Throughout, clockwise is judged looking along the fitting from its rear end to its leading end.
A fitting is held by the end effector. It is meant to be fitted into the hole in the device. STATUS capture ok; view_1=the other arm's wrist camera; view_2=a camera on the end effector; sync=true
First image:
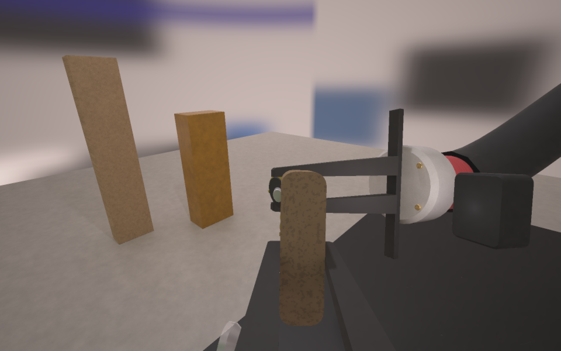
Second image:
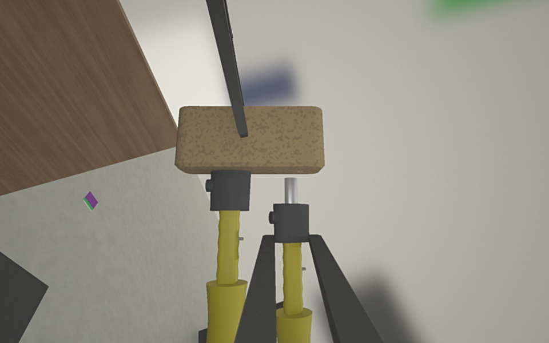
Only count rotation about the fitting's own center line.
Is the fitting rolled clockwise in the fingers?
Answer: Yes

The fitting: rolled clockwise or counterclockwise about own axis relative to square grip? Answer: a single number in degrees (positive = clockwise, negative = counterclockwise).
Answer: 19
